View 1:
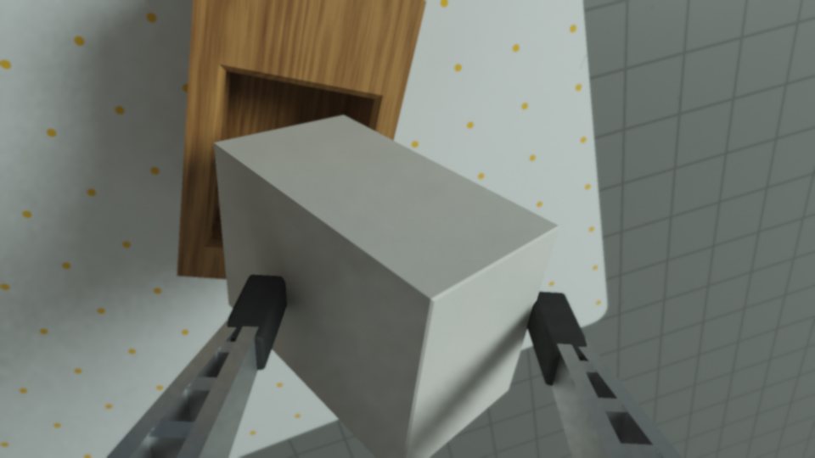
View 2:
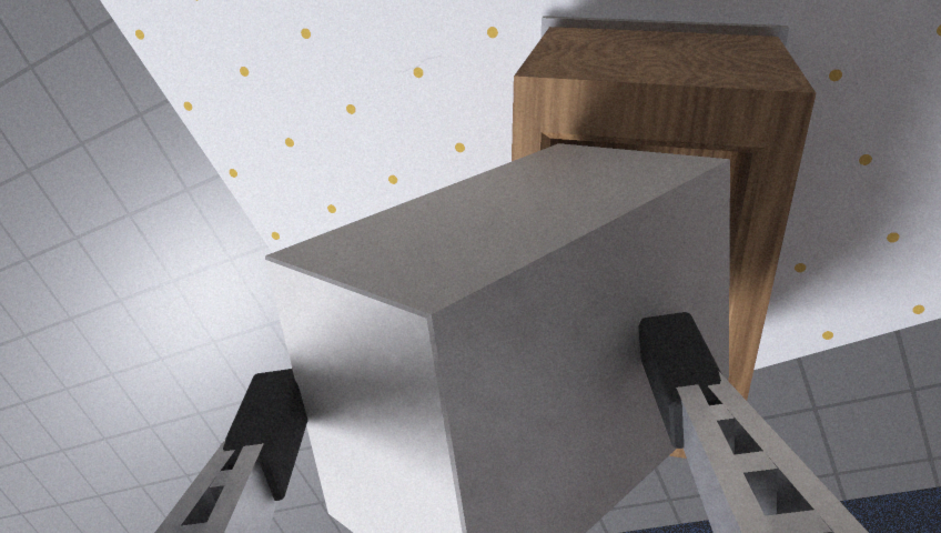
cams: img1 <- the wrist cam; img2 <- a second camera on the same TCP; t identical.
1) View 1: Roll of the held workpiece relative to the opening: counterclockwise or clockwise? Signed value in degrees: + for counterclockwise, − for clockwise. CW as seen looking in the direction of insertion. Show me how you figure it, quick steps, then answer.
Across its leading end, its midline runs from (222, 230) to (337, 192)
Matched to the opening, that would run from (222, 219) to (336, 201)
So it's rolled about 10° counterclockwise
Final answer: 10
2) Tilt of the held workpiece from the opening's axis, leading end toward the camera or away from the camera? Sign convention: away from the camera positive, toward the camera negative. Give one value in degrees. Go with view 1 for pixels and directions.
-7
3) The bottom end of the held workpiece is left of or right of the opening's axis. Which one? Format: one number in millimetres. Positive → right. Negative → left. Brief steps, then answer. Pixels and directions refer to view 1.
Leading end at (284, 209), opening at (290, 173)
Gap along the axis ≈ 15.1 mm
Pushed straight in, it lands at (283, 189)
Its miss has a component of 8.1 px left
Scale that way ≈ 3.13 px/mm
Offset = 8.1 / 3.13 = 2.6 mm
Final answer: -2.6
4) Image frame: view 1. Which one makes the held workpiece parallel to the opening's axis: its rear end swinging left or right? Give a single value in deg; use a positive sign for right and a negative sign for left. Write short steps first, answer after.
Leading end at (284, 209)
50 mm back along its center line: (397, 293)
If it were straight, that would be at (290, 307)
The difference has a component of 110.5 px right
At about 4.22 px/mm, that's 110.5 / 4.22 = 26.2 mm
Its rear end leans asin(26.2 / 50) = 32° that way, so its leading end points left
Final answer: -32
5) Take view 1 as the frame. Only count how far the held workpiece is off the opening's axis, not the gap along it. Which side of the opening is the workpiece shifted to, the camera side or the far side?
The far side, 5.5 mm.
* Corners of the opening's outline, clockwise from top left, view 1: (225, 72), (375, 100), (342, 254), (210, 242)
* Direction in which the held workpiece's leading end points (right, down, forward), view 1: [-0.70, -0.45, 0.56]
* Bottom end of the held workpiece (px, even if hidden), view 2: (642, 267)
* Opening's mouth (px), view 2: (635, 259)
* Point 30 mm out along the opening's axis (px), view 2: (630, 325)
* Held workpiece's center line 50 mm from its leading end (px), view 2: (485, 363)
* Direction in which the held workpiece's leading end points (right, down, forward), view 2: [0.71, -0.35, 0.61]
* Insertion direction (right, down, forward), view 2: [0.23, -0.46, 0.86]
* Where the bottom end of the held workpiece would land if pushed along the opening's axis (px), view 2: (644, 238)
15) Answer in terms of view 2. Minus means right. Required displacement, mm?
1.7 mm
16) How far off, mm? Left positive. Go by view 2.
-1.7 mm
